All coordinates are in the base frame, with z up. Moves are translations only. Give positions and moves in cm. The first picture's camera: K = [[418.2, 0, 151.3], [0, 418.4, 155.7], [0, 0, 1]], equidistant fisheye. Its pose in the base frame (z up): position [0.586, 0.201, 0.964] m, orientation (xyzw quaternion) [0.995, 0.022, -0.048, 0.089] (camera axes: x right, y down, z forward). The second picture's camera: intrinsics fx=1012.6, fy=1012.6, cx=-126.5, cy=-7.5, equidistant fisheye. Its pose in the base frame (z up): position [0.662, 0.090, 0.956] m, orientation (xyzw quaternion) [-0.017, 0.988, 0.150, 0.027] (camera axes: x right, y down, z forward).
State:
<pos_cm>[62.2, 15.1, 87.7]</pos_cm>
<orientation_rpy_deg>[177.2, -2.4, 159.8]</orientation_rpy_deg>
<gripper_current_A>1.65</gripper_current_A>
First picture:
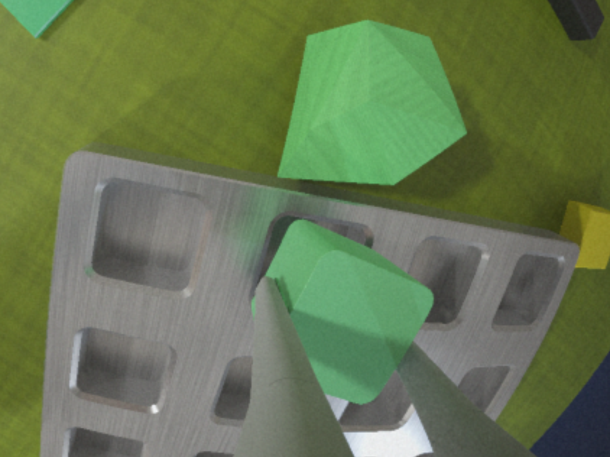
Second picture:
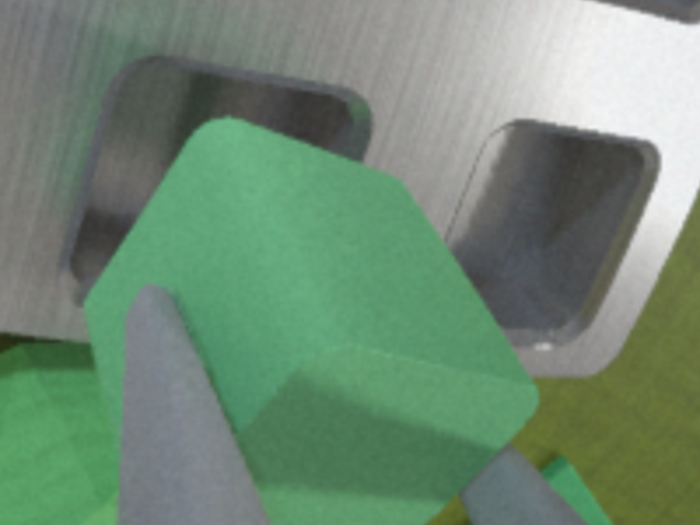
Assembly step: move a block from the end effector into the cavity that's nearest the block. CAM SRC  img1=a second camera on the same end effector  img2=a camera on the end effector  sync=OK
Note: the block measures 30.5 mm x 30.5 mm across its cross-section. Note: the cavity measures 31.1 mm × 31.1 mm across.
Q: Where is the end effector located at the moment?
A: [62.2, 15.1, 87.7]

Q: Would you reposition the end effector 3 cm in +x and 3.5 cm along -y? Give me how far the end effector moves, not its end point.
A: [3.0, -3.5, 0.0]
